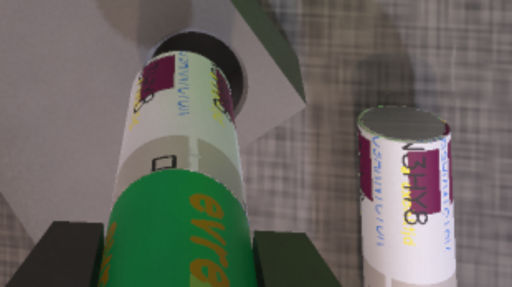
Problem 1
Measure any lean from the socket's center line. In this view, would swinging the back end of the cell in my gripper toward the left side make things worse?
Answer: No
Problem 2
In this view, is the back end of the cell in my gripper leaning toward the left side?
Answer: No
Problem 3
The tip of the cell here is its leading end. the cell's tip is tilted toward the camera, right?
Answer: yes
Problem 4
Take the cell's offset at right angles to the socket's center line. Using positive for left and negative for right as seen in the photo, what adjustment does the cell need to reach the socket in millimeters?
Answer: -2 mm
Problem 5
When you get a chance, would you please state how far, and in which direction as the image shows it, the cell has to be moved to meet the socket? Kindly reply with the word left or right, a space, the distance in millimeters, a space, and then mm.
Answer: right 2 mm
